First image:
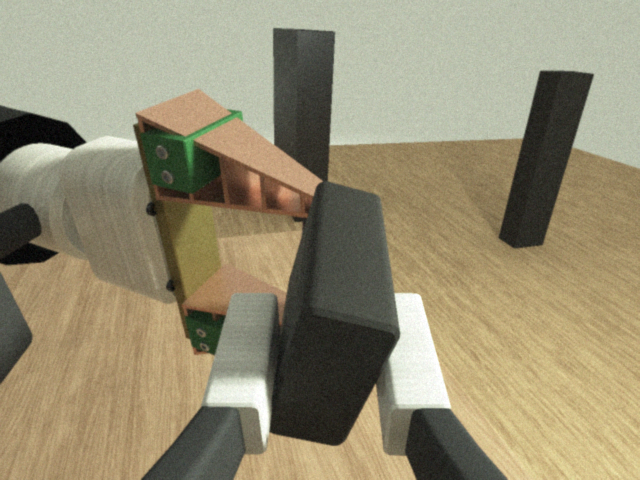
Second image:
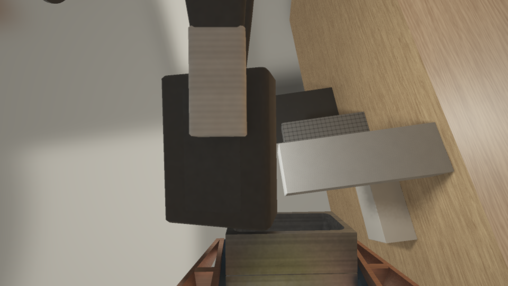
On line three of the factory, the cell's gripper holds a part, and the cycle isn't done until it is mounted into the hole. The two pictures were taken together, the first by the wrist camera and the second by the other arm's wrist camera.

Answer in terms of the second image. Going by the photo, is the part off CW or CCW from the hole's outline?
It's off 15.3° CW.

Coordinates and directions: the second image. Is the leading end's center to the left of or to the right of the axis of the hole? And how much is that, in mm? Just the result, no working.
left, 22.5 mm

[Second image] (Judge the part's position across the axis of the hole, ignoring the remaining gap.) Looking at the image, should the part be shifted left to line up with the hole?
No

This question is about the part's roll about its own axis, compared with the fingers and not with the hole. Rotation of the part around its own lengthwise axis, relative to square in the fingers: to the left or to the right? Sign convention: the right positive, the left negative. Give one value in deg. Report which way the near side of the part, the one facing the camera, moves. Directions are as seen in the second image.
-15.3

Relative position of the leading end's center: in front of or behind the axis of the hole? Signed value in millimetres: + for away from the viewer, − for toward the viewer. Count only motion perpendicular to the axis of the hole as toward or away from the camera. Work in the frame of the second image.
-2.8

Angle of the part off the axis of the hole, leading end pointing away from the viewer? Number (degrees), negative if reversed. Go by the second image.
+2.1

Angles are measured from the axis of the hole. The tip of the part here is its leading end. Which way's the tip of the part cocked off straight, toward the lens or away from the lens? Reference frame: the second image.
Away
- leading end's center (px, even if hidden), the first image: [332, 242]
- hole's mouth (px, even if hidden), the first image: [338, 297]
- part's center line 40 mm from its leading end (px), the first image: [327, 351]
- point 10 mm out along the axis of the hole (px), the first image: [339, 320]
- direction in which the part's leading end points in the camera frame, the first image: [0.05, -0.55, 0.84]
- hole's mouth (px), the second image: [285, 221]
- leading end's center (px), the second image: [223, 217]
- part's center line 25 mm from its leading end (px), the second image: [221, 147]
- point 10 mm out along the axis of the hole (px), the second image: [285, 193]
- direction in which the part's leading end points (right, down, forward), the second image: [0.02, 1.00, 0.03]
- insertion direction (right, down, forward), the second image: [0.01, 1.00, 0.00]
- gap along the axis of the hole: 2.4 mm
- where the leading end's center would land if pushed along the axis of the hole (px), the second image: [223, 224]
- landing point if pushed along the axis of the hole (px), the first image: [331, 237]
